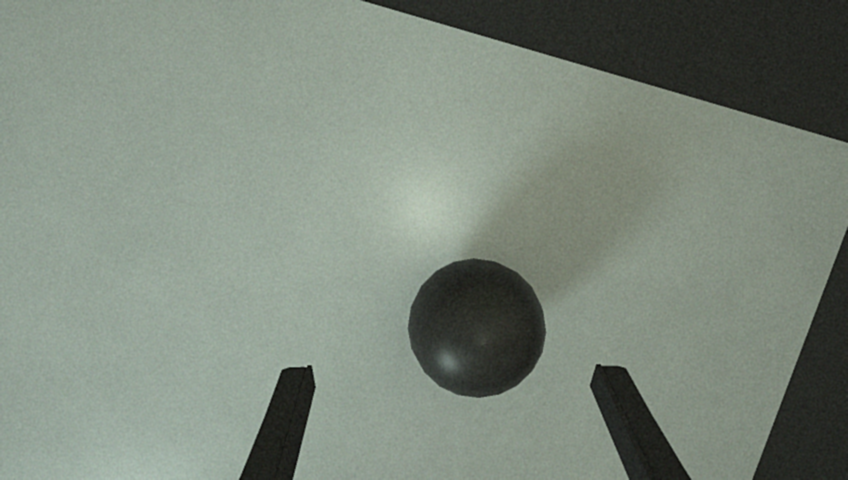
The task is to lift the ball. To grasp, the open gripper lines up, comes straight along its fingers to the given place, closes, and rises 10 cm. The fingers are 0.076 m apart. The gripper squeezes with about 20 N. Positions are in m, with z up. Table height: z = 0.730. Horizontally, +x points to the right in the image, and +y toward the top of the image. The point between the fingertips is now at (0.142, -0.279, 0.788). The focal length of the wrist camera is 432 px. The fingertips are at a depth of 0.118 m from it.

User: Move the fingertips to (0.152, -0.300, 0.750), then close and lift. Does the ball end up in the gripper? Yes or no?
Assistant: No

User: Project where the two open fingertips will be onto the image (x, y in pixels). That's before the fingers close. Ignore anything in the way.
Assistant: (369, 386) and (577, 385)

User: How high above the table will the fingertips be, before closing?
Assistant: 0.020 m
